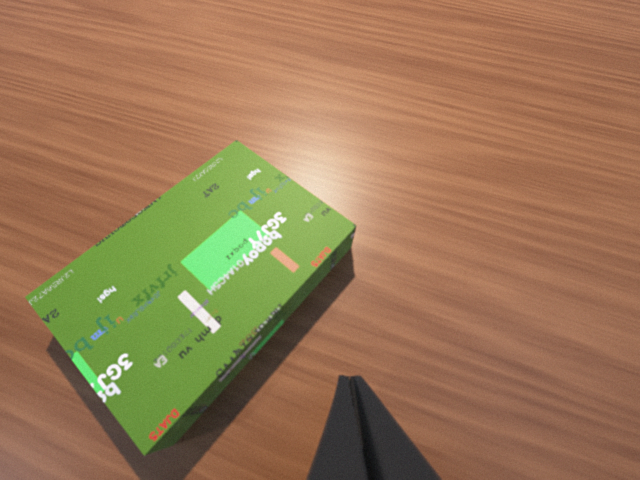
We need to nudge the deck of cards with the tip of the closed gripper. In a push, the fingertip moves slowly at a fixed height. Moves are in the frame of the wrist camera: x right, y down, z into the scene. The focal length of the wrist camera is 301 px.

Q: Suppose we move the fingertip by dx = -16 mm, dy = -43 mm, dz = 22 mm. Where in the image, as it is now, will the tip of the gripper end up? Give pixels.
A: (300, 248)

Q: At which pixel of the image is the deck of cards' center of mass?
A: (209, 268)

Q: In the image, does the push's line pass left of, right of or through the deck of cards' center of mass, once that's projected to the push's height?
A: Right of it

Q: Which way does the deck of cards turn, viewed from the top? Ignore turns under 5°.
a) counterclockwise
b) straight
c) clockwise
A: a
